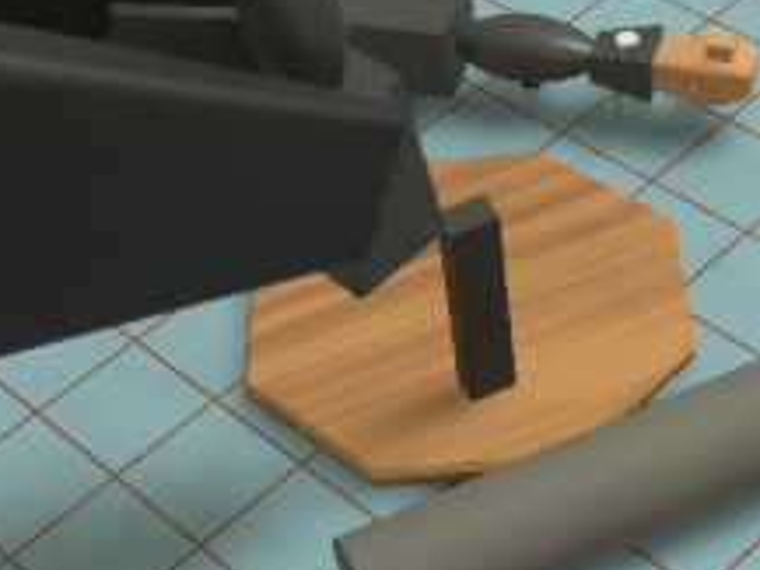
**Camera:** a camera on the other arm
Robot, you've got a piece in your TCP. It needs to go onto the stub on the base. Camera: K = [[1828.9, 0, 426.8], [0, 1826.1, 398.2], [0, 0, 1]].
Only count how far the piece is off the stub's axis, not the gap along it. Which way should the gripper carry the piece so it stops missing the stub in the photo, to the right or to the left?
It should carry it to the right.

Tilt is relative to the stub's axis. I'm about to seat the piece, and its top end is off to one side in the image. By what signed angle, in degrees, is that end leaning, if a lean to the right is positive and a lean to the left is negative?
-7°

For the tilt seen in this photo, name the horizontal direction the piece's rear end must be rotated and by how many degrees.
Right, 7°

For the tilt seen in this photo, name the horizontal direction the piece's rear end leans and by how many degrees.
Left, 7°

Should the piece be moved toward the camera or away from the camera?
away from the camera

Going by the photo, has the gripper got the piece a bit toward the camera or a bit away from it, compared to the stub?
A bit toward the camera, 4 mm.

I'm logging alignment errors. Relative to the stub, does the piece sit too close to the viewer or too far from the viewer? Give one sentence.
It sits too close to the viewer.

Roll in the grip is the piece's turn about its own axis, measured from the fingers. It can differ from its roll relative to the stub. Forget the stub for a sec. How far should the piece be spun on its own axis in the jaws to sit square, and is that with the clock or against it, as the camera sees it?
18 degrees with the clock

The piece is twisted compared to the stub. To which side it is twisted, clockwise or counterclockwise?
Counterclockwise
